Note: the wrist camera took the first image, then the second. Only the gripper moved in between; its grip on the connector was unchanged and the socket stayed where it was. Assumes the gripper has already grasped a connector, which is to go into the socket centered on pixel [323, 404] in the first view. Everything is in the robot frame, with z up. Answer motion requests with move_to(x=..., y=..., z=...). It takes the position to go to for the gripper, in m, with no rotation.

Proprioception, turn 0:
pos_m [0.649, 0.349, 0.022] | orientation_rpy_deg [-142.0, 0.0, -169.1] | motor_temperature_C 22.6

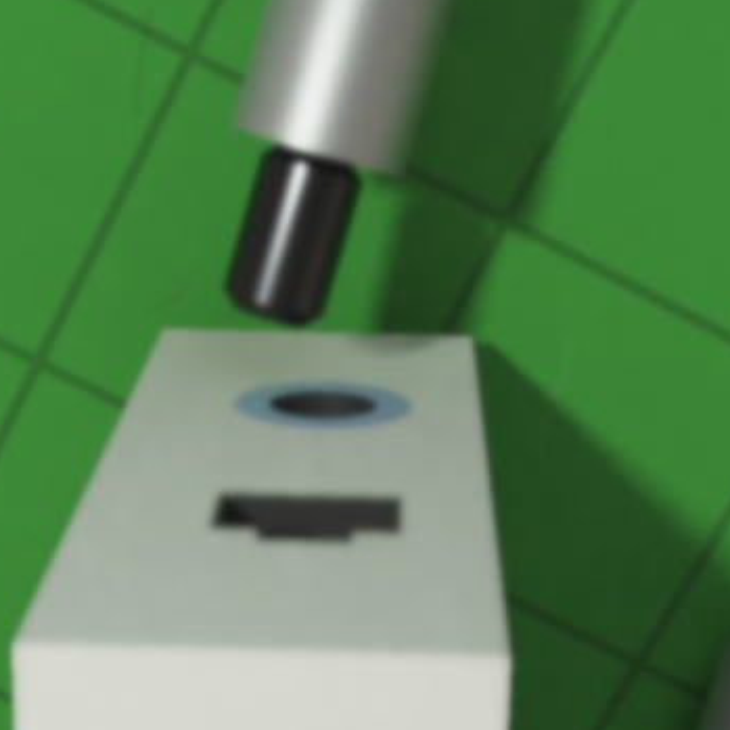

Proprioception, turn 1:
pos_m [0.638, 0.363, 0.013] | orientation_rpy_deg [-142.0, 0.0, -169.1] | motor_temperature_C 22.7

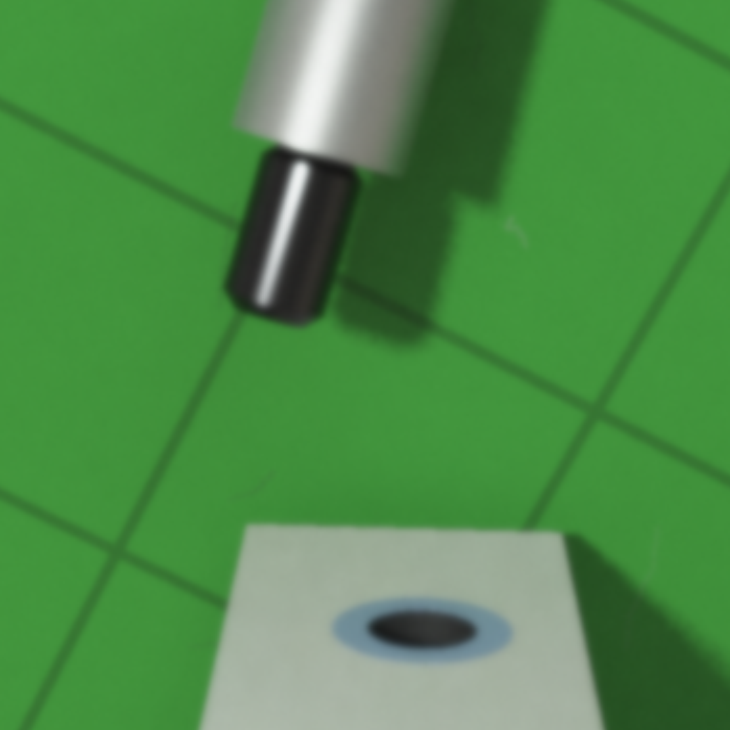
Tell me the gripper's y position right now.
0.363 m
